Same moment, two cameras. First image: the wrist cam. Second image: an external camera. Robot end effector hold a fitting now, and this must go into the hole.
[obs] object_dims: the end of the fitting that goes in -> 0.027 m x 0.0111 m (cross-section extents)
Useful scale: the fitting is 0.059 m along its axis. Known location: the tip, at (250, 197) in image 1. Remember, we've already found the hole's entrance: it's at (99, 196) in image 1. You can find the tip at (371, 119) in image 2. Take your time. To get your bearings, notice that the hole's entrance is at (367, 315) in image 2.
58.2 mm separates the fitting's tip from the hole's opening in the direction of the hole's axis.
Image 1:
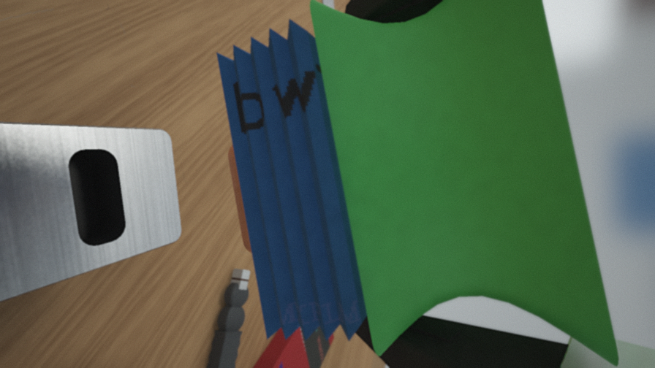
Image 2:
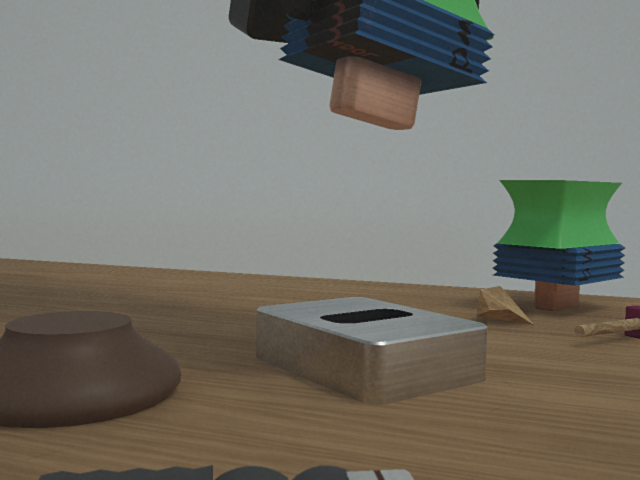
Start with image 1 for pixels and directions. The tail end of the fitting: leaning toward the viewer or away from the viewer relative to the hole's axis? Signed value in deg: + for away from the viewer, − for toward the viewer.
-0.8

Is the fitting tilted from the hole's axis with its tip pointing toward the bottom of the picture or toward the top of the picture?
down

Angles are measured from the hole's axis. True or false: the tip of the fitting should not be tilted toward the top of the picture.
False

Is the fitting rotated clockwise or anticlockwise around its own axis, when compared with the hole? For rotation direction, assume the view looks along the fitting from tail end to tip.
clockwise

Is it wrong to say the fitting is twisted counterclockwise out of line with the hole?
Yes
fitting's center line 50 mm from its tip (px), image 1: (479, 151)
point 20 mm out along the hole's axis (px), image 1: (142, 197)
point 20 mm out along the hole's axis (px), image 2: (368, 249)
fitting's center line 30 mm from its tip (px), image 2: (387, 19)
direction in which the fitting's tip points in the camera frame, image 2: [-0.16, 0.99, -0.02]
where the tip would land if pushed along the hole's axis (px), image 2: (367, 315)
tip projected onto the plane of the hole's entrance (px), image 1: (99, 196)

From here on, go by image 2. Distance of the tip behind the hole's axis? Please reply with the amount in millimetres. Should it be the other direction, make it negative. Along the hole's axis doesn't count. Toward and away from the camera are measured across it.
0
